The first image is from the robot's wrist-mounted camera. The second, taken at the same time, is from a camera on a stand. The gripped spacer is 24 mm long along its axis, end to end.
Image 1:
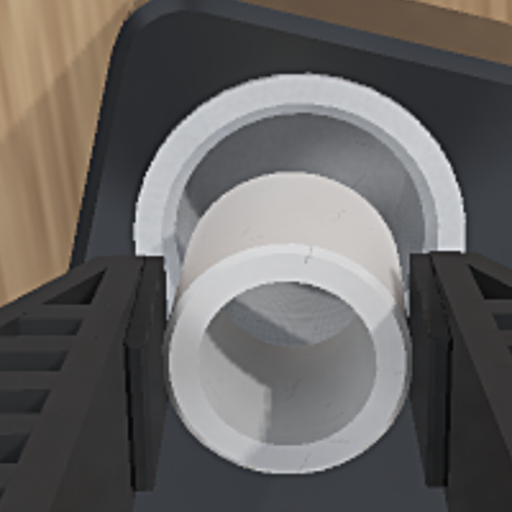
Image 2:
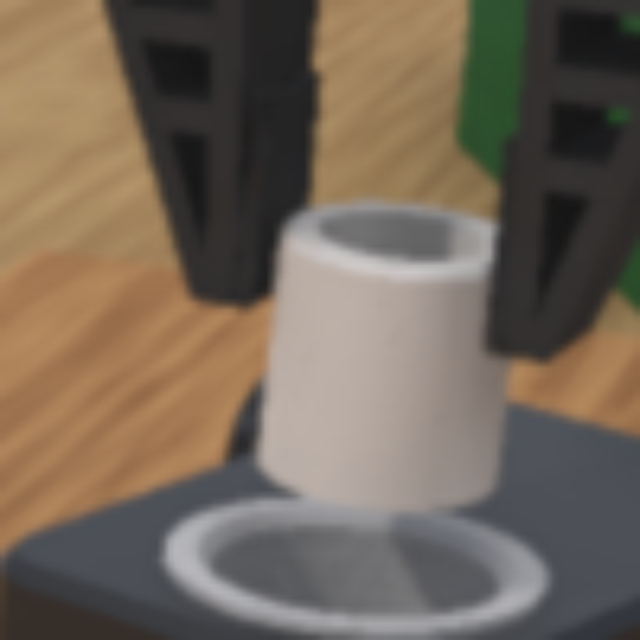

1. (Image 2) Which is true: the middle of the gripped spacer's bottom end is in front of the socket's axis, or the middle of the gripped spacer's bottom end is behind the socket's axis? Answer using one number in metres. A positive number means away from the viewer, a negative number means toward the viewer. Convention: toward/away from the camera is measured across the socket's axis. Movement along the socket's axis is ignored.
+0.0005
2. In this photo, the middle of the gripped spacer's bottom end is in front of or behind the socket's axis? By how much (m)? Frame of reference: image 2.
behind, 0.0005 m
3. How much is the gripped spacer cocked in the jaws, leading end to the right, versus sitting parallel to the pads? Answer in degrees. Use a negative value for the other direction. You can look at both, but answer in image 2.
-1
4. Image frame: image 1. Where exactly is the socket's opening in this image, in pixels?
(300, 238)
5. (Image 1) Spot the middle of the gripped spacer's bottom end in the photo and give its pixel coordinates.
(292, 276)
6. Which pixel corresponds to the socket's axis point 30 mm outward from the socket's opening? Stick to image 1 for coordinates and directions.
(304, 346)
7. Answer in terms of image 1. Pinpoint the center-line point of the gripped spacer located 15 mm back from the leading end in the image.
(289, 329)
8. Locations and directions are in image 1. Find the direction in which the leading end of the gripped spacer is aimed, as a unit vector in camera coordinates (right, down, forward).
[0.00, -0.33, 0.94]
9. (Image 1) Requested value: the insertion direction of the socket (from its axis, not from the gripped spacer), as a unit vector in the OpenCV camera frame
[-0.02, -0.35, 0.94]
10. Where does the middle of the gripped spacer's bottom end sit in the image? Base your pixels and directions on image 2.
(376, 468)
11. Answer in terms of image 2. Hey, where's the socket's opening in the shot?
(355, 560)
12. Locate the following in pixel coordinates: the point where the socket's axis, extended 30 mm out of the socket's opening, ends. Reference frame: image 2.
(382, 264)
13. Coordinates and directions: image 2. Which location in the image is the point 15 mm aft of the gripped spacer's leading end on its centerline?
(393, 321)
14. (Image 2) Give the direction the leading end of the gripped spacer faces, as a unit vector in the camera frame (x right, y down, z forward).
[-0.06, 0.91, 0.40]
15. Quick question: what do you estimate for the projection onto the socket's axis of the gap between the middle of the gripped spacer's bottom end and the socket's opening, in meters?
0.0095 m
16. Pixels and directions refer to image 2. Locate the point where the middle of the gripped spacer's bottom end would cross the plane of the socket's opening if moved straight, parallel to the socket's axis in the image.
(368, 559)
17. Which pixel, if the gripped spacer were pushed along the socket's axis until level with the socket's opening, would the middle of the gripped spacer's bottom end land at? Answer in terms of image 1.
(291, 245)
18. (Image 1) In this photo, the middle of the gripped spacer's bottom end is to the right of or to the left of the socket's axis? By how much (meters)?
left, 0.0010 m
